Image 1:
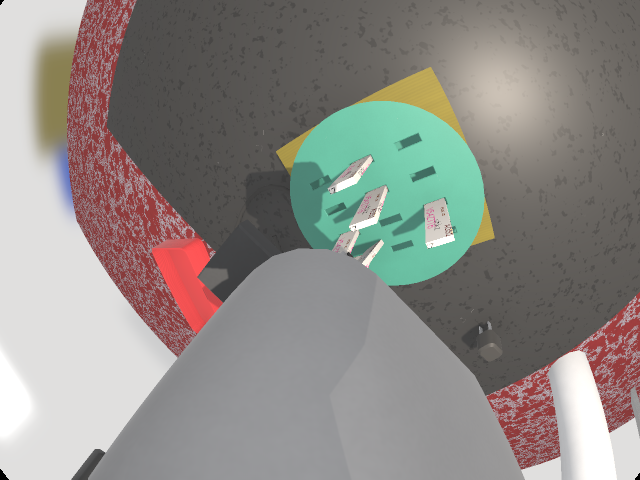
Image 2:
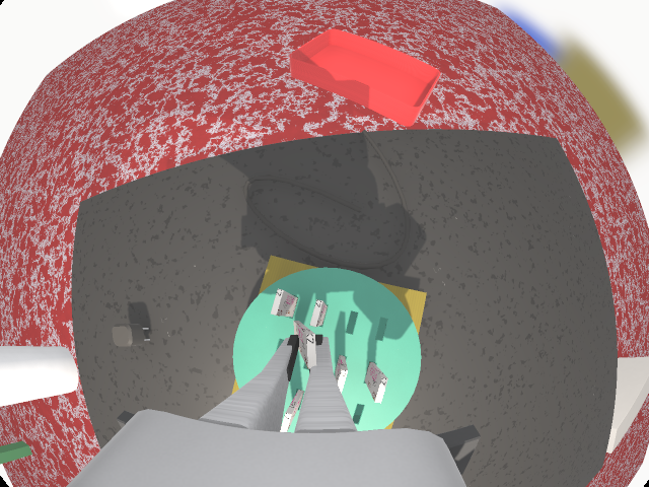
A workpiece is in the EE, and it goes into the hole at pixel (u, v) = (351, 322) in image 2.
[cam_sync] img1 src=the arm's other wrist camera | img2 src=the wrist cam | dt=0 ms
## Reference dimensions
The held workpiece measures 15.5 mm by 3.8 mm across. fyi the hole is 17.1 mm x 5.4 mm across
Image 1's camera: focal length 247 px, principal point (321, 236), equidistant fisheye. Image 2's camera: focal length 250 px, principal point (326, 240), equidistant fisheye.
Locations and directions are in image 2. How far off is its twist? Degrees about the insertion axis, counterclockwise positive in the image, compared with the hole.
+17

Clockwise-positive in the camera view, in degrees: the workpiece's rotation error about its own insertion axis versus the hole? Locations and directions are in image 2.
-17°

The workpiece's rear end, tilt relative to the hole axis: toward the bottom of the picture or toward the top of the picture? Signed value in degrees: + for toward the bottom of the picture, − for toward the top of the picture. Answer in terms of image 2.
+4

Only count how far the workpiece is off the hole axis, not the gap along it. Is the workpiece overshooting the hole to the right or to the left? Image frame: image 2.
left

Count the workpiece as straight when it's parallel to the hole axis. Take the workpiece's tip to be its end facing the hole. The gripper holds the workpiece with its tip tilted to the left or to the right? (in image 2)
The tip is tilted to the left.

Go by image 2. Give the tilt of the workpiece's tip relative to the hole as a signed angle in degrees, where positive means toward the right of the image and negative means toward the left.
-13°

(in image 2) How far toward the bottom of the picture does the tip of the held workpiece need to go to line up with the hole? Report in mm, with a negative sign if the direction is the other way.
-6

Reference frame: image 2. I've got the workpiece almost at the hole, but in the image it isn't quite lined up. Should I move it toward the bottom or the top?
top
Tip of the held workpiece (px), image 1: (375, 246)
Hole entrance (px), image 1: (335, 209)
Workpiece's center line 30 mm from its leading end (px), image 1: (363, 260)
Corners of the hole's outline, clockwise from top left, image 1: (324, 210), (343, 202), (346, 208), (328, 216)
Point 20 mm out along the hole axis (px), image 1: (327, 221)
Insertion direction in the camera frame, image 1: [0.34, -0.50, 0.80]
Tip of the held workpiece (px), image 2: (296, 330)
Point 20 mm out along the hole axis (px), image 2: (353, 322)
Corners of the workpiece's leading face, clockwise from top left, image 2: (293, 320), (298, 320), (299, 340), (294, 340)
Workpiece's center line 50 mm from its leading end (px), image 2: (303, 340)
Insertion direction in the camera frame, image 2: [0.04, 0.31, 0.95]
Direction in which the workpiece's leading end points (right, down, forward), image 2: [-0.19, 0.25, 0.95]
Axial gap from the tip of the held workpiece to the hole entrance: 4 mm
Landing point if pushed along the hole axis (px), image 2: (297, 330)
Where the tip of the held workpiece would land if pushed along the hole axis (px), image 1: (376, 243)

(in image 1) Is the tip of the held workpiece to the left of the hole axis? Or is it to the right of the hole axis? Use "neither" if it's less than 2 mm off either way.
Right
